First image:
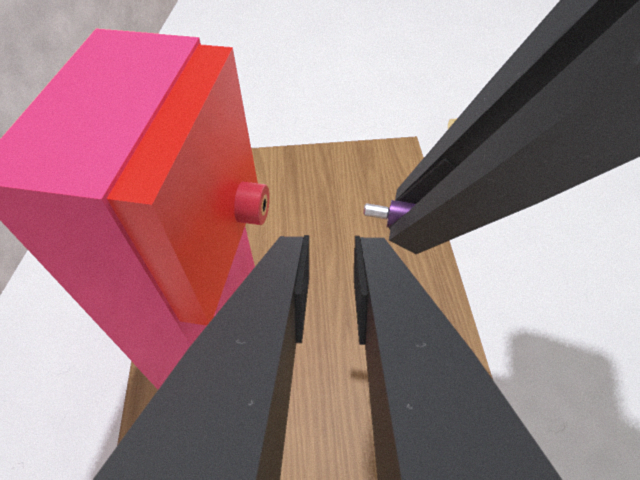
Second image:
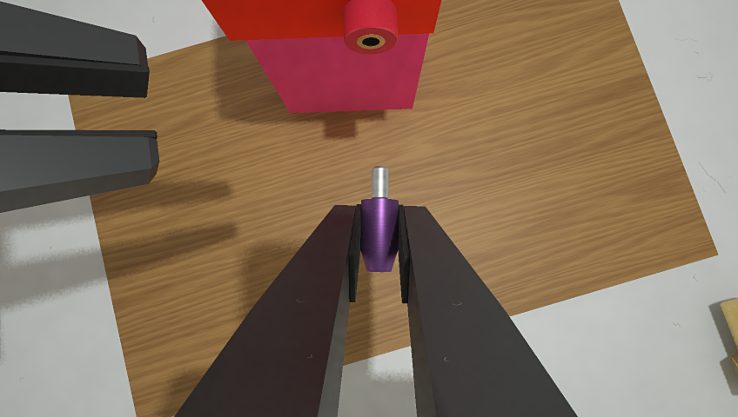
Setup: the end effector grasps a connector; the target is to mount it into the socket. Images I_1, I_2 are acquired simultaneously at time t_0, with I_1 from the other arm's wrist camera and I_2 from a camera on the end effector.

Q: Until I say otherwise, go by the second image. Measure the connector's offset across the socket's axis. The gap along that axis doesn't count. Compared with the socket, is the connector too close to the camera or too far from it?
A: Too close

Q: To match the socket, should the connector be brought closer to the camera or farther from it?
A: Farther

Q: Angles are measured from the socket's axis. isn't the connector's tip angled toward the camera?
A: yes

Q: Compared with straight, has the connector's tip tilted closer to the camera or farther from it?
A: Closer to the camera.

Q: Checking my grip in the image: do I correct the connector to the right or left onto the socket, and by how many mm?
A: Left, 2.0 mm

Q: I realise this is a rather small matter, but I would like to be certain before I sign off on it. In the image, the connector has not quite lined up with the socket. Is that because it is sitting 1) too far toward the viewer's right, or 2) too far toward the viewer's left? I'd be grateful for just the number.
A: 1

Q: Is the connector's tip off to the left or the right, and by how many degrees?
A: The right, 2°

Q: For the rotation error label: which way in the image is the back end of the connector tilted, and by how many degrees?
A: Left, 2°
